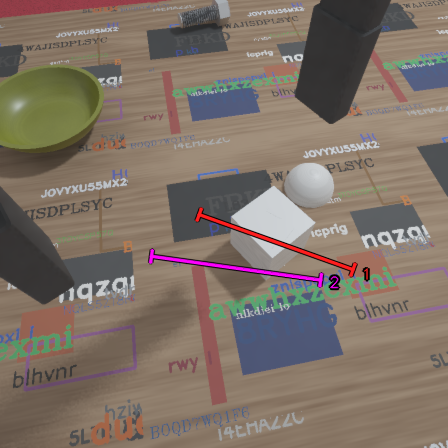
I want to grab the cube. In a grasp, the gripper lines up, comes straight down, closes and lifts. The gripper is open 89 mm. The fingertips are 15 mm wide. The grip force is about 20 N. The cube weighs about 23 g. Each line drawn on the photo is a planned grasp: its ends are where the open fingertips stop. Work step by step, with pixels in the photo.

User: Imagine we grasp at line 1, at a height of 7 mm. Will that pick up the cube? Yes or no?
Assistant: Open fingertips: [199, 214] and [353, 269]
Way in: clear.
The fingers overlap it by 22 mm from their tips.
Width at the pads: 39 mm
Once gripped, the pads press on it head-on.
Weight: about 23 g
Center of mass: [269, 233], 1 mm horizontally from the middle of where it's gripped
The pads can hold that.
Answer: Yes
